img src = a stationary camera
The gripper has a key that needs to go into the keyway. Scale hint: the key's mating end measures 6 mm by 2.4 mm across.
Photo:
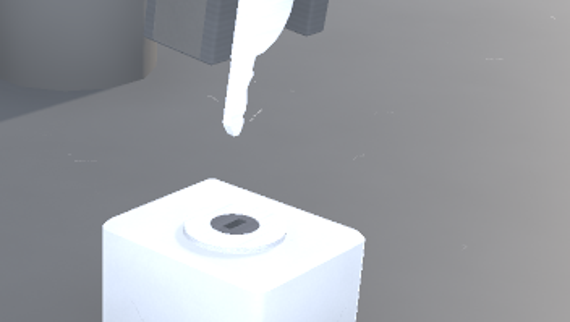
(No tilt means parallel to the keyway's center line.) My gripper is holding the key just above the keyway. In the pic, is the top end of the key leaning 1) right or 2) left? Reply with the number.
1

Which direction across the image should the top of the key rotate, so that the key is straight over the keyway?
Left

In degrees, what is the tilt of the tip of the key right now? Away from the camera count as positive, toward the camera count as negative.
+3.5°

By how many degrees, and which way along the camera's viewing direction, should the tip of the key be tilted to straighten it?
3.5° toward the camera

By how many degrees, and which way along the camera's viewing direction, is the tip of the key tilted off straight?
3.5° away from the camera

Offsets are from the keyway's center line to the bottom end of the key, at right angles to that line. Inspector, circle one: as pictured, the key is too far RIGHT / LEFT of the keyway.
Left

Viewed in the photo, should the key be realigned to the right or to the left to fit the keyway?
Right
